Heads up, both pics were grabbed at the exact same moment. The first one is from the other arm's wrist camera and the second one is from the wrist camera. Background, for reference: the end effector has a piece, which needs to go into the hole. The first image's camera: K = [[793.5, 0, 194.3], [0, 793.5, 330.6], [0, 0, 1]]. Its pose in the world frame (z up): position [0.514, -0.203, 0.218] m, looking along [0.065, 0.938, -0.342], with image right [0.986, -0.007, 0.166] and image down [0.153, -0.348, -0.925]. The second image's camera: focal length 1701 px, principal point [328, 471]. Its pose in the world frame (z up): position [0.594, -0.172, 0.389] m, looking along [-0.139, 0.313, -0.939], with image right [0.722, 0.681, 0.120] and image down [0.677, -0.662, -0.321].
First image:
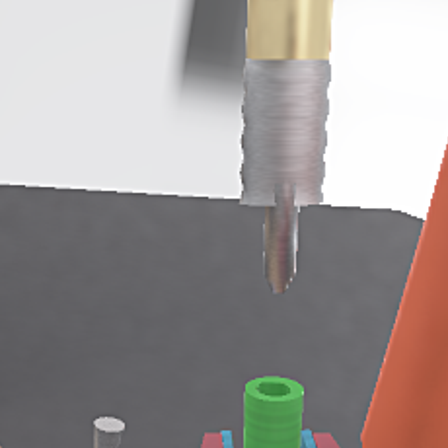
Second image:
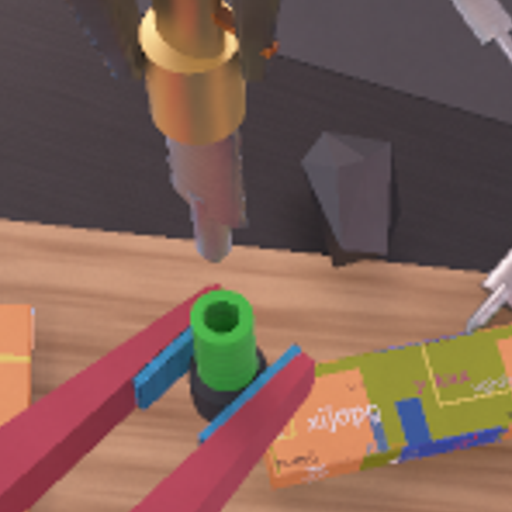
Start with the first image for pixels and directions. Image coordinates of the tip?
[278, 291]
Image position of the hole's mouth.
[274, 388]
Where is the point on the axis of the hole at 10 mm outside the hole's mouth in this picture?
[276, 326]
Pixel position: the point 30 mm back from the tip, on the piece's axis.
[287, 74]
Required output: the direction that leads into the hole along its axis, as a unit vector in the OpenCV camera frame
[0.00, 0.94, 0.35]
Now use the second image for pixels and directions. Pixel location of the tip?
[215, 256]
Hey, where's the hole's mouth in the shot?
[221, 316]
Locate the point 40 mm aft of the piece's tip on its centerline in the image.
[193, 60]
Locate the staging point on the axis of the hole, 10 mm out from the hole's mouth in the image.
[217, 278]
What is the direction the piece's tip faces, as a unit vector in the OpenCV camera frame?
[0.00, 0.43, 0.90]
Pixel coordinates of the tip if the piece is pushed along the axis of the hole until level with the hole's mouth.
[221, 316]
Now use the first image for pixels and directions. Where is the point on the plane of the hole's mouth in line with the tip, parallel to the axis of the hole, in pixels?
[274, 388]
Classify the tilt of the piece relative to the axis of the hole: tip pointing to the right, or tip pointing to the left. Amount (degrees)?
0.0 deg
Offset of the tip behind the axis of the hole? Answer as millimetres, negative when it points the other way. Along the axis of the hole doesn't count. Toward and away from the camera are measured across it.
0.0
